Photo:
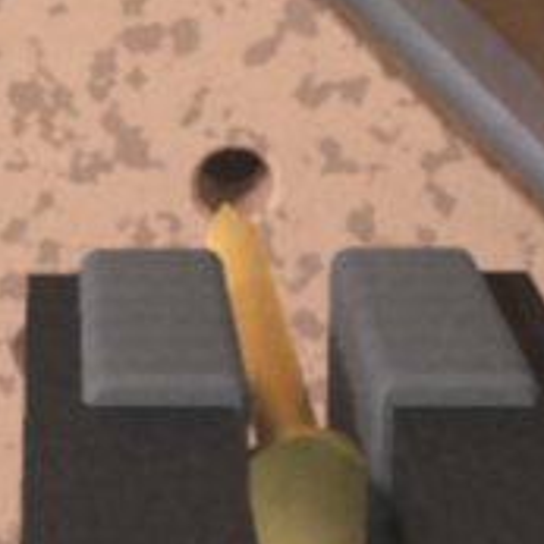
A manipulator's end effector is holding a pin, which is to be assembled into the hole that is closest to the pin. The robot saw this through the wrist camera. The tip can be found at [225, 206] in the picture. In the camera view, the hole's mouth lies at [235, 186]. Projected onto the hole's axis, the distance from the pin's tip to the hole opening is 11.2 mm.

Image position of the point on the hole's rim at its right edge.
[274, 181]

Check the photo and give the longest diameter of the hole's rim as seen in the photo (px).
78 px

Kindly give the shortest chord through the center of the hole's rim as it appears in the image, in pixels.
72 px

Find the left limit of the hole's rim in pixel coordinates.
[197, 191]

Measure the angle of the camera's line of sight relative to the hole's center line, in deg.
23.7°

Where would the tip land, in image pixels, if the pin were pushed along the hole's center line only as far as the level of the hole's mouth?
[217, 148]

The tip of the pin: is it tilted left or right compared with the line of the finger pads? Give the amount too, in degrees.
left, 1.0°

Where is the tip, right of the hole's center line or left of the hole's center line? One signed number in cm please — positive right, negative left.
-0.10

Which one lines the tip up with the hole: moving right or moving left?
right

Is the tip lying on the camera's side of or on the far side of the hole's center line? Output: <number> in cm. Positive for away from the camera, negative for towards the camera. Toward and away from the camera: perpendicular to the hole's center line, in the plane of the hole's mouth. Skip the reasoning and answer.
-0.34

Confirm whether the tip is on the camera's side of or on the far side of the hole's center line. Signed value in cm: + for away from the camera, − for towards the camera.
-0.34

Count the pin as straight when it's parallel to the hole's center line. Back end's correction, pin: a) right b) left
b
